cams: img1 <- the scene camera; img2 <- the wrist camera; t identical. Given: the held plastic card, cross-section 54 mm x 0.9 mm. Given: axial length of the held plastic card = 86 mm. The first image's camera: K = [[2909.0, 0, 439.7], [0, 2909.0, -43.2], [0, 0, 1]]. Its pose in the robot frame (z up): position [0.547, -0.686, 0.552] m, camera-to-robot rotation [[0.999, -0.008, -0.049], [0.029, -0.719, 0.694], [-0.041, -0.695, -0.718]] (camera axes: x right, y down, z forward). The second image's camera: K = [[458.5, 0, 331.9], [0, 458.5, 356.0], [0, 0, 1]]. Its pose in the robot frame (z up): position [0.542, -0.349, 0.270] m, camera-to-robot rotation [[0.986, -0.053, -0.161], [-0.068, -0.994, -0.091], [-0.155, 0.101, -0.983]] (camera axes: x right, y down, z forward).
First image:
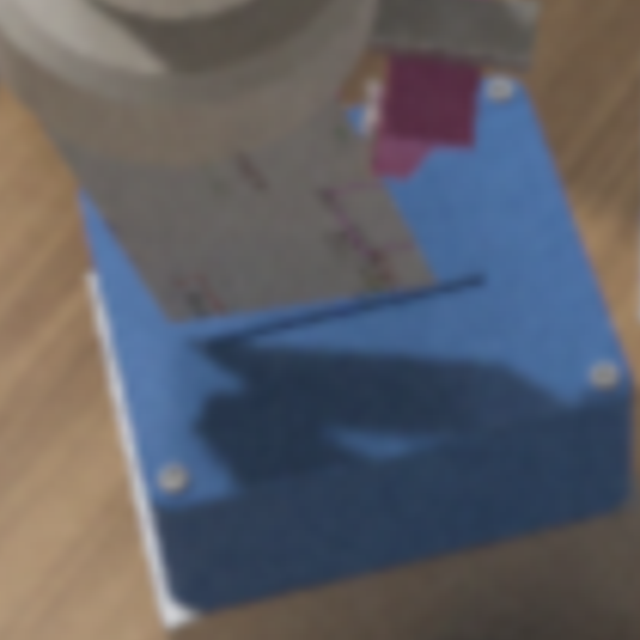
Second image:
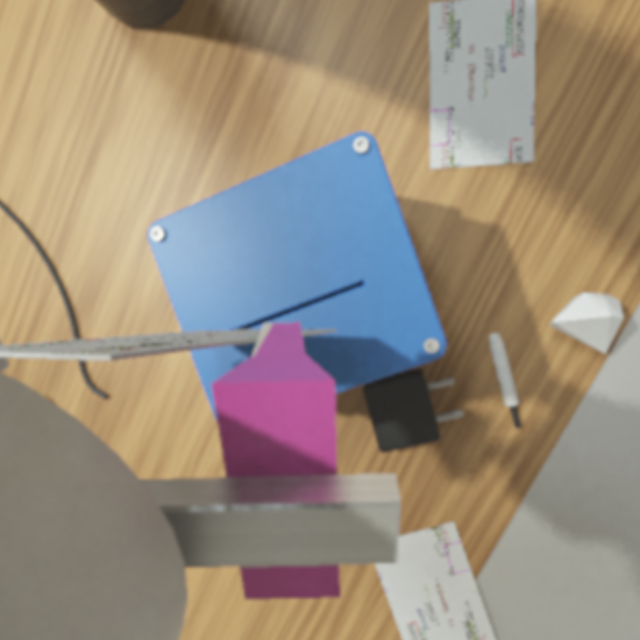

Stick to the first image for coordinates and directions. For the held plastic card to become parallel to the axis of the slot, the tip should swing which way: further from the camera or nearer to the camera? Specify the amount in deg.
3.0° further

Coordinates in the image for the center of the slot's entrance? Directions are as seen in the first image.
(348, 309)

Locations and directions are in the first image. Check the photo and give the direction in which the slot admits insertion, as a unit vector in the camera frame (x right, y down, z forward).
[0.04, 0.69, 0.72]

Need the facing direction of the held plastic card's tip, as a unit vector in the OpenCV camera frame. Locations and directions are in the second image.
[0.42, -0.10, 0.90]

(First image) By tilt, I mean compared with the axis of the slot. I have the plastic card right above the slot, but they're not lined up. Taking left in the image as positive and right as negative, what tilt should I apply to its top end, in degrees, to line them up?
-15.9°

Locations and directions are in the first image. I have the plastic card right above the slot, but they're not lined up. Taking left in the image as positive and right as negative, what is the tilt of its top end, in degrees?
15.9°

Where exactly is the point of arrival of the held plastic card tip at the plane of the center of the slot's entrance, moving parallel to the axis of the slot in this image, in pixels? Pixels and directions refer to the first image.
(306, 339)

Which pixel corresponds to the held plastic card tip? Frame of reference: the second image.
(266, 330)

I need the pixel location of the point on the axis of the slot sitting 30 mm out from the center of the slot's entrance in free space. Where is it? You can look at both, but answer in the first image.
(338, 211)

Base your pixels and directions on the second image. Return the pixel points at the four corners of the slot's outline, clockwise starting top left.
(230, 330), (360, 281), (361, 285), (232, 334)

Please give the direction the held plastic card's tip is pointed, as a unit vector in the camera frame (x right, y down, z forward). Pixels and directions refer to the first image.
[0.32, 0.67, 0.67]

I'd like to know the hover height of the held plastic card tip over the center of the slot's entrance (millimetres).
11

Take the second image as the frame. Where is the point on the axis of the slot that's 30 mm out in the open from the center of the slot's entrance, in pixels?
(271, 308)

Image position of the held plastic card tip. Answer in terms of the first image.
(301, 303)

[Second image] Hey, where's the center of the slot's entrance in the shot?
(294, 308)

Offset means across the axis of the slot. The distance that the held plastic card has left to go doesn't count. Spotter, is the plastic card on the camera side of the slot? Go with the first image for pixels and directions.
Yes

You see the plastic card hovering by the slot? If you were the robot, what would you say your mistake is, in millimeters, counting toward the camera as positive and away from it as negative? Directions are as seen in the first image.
+6 mm

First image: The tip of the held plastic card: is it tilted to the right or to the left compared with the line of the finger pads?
Right

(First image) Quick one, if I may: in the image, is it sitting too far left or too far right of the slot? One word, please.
left

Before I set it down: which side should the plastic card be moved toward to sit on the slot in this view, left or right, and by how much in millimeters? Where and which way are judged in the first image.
Right, 9 millimeters

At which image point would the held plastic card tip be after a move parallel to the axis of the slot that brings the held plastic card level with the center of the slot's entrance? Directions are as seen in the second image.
(275, 329)

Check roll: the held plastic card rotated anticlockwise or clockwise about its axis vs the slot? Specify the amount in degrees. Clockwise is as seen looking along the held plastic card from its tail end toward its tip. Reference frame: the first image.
18.6° clockwise

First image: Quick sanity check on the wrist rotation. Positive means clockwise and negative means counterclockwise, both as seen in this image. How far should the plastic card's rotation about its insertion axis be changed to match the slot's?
-18.6°

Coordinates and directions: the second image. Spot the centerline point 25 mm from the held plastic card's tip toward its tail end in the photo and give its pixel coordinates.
(221, 335)
